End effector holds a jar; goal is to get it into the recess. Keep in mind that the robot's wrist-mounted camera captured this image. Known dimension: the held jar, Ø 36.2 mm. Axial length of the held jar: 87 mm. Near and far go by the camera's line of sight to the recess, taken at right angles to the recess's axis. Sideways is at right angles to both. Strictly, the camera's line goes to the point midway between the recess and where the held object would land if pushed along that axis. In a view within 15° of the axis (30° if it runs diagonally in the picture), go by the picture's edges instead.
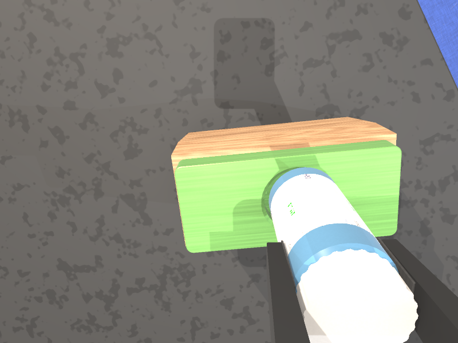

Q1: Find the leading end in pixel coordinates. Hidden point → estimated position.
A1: (302,198)

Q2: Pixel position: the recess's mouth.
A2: (298,201)

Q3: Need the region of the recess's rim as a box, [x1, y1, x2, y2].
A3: [264, 170, 331, 231]

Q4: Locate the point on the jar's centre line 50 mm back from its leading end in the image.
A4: (327,250)

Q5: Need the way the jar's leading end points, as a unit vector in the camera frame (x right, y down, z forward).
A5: [0.00, -0.35, 0.94]

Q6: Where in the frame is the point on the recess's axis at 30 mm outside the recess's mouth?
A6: (309,226)

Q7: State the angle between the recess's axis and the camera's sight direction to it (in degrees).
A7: 26.3 degrees

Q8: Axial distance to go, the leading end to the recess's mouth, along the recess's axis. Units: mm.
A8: 13 mm

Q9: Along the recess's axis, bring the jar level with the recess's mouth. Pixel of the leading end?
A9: (298,188)

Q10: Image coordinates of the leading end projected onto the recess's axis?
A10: (302,212)

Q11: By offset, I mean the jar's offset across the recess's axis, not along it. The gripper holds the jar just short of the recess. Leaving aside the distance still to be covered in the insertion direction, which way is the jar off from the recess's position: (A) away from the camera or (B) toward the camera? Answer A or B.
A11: B

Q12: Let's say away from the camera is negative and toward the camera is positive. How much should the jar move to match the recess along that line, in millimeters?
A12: -8 mm

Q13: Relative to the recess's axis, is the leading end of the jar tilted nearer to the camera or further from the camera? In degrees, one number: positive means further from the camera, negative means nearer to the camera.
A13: -1.1
